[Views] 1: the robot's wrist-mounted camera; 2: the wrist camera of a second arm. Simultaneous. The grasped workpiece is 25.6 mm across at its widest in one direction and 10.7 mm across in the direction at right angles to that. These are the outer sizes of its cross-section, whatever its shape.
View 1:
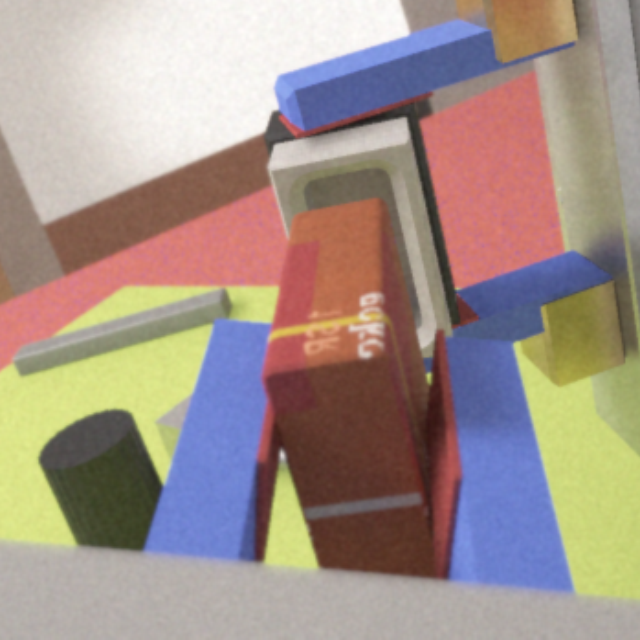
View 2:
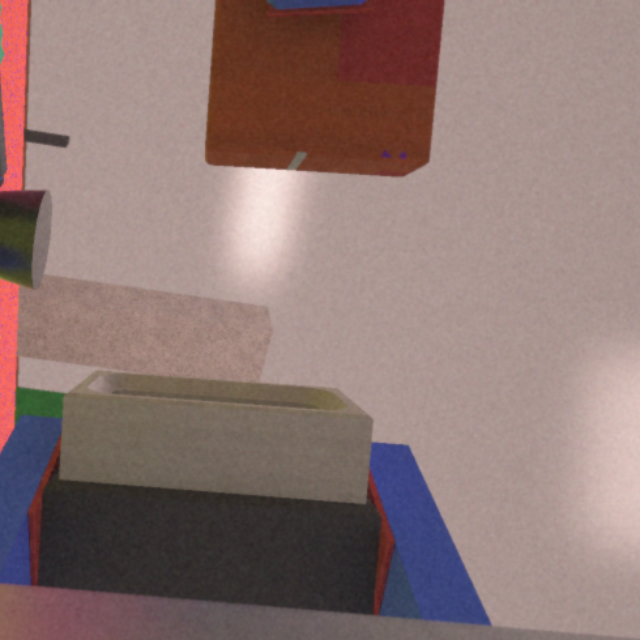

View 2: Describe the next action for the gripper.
Move the grasped workpiece 9 mm to the left and 1 mm further from the camera. Then guide it straight in.
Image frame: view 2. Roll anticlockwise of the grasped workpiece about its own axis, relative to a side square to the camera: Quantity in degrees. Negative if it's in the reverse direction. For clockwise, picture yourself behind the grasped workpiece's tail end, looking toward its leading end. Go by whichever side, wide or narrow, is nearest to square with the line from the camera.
7.7
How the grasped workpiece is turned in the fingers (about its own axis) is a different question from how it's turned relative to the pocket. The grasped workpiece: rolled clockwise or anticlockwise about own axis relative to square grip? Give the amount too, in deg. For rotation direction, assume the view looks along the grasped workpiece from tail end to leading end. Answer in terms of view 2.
16.2° anticlockwise
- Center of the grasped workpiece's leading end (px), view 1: [362, 304]
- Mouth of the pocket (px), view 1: [364, 264]
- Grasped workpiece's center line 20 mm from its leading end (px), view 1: [359, 409]
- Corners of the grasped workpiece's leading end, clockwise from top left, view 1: [289, 213], [385, 194], [430, 390], [341, 404]
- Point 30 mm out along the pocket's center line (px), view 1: [360, 382]
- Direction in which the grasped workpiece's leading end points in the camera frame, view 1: [0.09, -0.37, 0.92]
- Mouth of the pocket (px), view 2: [216, 390]
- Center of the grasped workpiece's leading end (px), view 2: [310, 164]
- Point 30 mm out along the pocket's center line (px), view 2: [234, 151]
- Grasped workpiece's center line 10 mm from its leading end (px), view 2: [317, 79]
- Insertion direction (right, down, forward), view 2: [-0.07, 0.99, 0.08]
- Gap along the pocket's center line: 29 mm
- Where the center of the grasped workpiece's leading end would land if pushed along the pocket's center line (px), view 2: [291, 398]
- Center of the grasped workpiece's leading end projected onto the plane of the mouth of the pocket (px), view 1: [365, 204]
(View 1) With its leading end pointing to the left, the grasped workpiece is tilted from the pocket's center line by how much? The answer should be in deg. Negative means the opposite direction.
0.1
